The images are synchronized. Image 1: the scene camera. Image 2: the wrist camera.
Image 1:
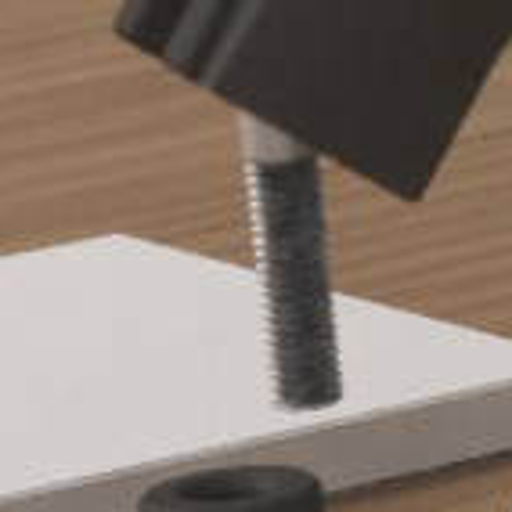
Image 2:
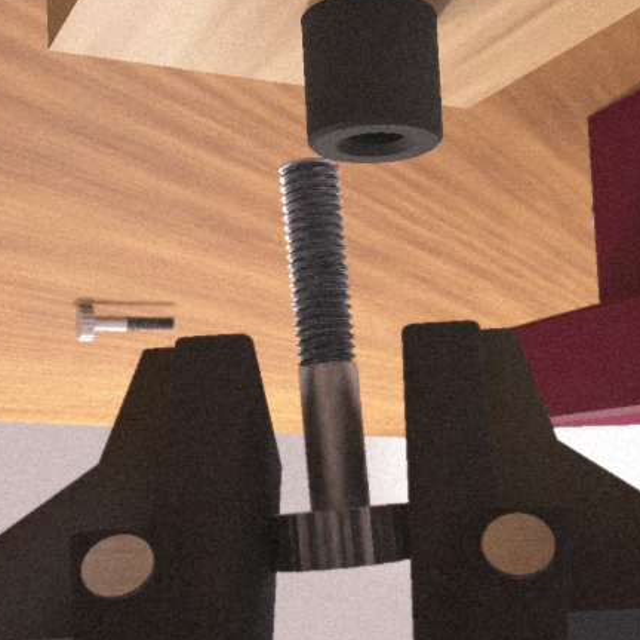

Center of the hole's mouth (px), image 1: (228, 487)
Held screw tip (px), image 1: (307, 402)
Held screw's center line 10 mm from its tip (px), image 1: (292, 252)
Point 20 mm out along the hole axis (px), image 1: (190, 178)
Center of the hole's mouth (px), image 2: (375, 145)
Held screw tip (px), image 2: (309, 165)
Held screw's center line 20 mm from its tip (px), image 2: (331, 409)
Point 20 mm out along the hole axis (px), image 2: (387, 372)
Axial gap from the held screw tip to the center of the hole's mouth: 3 mm
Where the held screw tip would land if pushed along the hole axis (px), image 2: (307, 123)
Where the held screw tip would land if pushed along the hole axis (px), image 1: (313, 453)
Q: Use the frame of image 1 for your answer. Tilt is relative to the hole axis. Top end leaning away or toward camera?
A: toward
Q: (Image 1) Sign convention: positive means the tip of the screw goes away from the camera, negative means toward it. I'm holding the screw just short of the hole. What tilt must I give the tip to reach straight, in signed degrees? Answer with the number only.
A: -2
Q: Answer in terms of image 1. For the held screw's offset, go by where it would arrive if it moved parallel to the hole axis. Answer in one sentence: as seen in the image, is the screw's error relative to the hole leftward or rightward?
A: Its error is rightward.
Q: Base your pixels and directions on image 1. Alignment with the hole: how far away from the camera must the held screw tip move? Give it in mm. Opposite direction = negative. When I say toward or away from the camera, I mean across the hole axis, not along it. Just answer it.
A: -6
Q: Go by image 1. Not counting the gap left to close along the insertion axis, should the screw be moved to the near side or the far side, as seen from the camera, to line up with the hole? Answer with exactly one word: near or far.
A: near
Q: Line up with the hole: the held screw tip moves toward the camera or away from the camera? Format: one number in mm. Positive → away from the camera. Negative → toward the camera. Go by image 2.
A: +6
